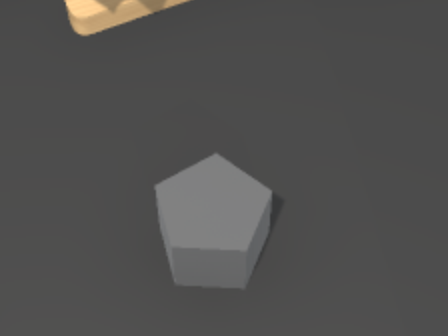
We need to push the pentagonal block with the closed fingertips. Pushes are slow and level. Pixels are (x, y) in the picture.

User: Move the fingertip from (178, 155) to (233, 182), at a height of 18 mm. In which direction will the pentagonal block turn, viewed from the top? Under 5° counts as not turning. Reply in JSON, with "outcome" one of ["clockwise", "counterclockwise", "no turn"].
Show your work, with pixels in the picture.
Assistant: In the picture, it goes mostly right.
The center of mass is at (212, 225).
The push's line passes above the center of mass.
Pushing right, above the center of mass, turns it clockwise.
Answer: {"outcome": "clockwise"}
